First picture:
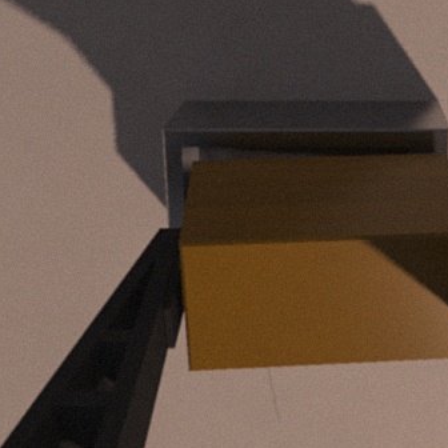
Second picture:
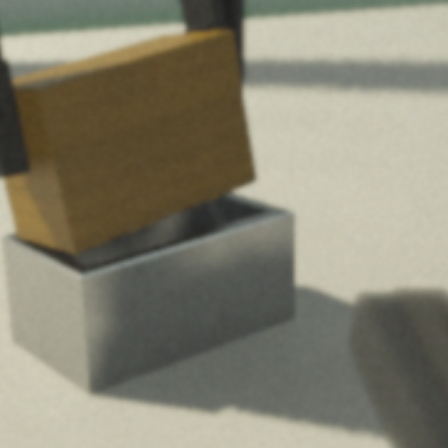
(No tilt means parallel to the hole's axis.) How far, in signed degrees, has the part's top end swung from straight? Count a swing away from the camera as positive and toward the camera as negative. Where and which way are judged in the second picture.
+3°
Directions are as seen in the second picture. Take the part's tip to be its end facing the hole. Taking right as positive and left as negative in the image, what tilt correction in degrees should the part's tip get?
-8°
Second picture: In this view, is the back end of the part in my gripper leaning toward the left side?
Yes
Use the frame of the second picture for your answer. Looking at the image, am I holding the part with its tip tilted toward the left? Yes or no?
No
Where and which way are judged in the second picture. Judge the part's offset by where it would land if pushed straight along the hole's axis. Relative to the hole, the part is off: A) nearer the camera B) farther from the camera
A
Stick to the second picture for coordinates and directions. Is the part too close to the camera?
Yes.
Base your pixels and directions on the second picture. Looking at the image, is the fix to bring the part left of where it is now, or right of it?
The fix is to bring it right.
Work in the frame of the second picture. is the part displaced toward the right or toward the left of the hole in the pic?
toward the left
